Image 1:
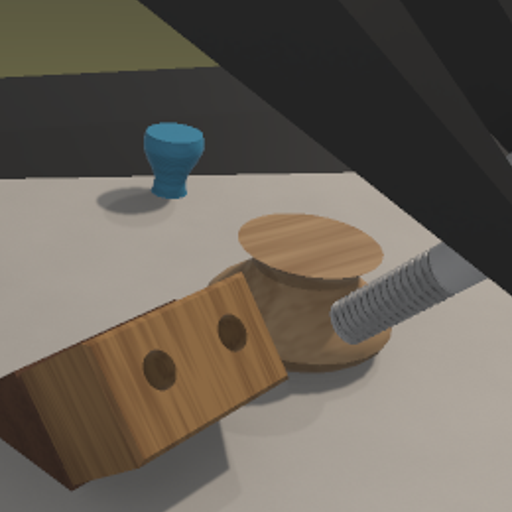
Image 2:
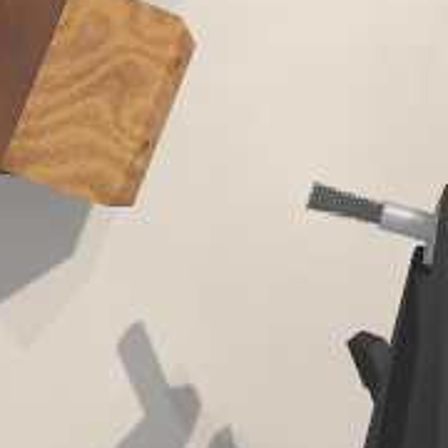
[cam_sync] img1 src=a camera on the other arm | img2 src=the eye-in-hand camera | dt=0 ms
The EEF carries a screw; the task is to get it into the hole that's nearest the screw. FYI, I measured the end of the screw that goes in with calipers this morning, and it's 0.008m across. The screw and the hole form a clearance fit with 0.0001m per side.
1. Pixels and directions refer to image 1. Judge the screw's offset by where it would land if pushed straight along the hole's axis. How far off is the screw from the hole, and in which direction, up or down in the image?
3.9 mm down

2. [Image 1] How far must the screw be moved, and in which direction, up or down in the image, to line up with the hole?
3.9 mm up

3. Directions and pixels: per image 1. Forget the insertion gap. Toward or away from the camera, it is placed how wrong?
Too far away from the camera

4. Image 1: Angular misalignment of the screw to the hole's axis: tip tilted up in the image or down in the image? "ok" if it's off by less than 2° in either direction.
Down

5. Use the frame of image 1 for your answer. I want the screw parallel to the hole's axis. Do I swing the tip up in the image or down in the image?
Up

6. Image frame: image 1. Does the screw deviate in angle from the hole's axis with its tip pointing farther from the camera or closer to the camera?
Closer

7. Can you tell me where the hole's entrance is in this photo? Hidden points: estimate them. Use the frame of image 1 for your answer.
[160, 370]

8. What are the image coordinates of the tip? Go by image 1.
[345, 323]

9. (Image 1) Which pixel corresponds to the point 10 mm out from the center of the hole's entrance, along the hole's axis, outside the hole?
[191, 357]

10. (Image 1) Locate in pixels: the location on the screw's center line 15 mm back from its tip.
[420, 283]

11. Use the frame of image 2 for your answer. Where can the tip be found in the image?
[310, 195]

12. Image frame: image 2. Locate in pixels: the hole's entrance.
[142, 155]

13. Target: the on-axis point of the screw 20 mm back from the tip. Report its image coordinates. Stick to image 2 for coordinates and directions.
[384, 215]

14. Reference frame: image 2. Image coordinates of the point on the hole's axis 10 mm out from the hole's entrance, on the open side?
[182, 170]

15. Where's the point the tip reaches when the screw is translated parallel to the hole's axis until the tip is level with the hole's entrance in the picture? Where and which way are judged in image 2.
[153, 136]

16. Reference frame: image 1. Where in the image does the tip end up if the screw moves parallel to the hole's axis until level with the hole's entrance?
[187, 381]
